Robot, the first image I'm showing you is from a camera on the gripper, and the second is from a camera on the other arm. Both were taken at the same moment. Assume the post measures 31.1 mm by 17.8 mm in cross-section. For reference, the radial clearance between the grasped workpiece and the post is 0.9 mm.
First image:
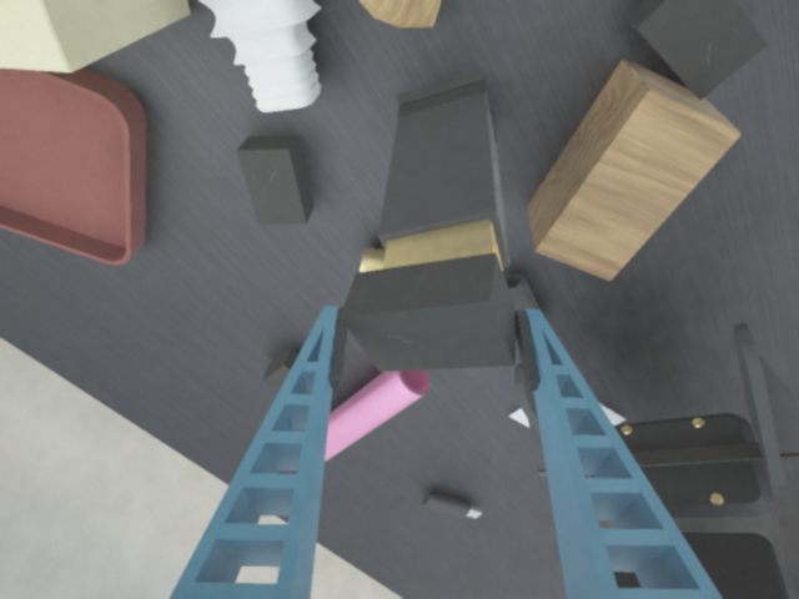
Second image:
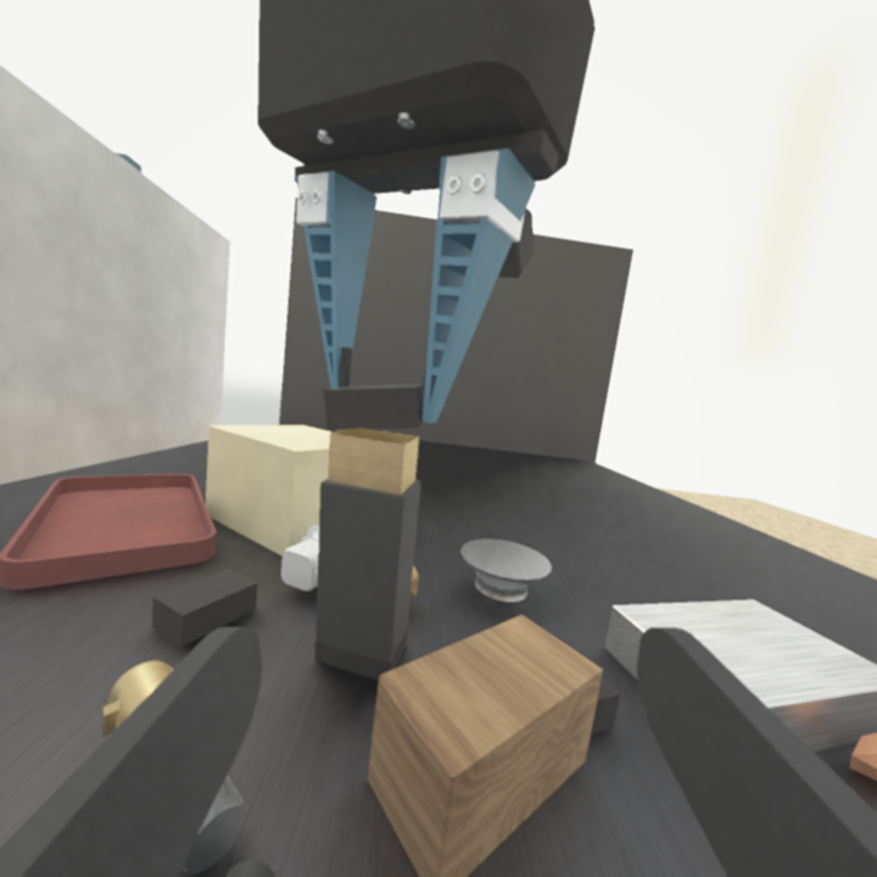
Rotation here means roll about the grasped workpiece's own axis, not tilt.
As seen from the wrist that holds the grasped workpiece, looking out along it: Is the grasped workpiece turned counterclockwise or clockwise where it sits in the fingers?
Counterclockwise
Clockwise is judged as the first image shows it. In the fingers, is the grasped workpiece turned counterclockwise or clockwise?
Counterclockwise
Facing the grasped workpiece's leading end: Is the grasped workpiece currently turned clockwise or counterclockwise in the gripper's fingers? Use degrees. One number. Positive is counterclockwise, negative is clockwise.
-23
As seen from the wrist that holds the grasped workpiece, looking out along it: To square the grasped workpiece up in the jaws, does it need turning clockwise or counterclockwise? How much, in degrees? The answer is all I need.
Clockwise, 23°
